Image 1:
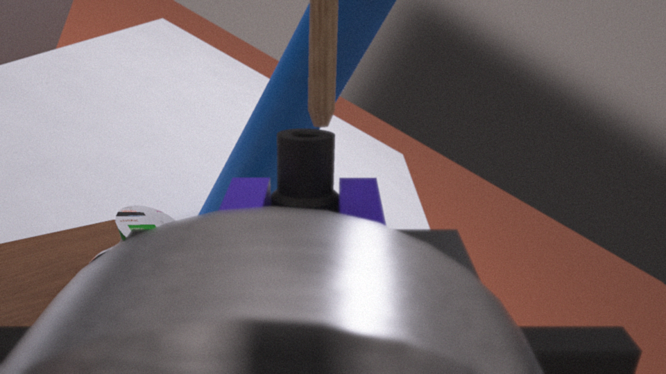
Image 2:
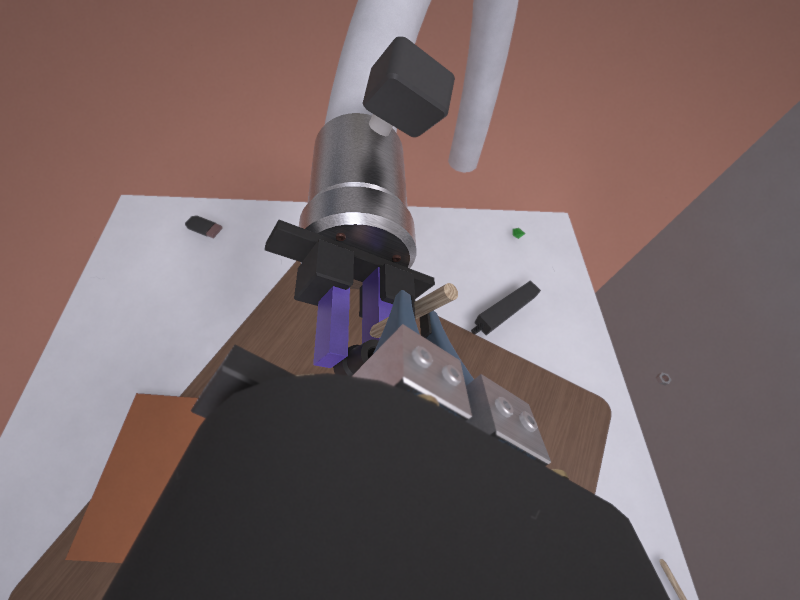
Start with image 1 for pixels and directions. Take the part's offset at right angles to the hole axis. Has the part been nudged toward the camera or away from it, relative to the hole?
Toward it
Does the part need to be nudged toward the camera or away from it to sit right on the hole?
Away from it
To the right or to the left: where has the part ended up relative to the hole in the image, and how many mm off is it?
To the right, 3.3 mm
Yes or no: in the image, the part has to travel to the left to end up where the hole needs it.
Yes
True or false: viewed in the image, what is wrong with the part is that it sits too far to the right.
True
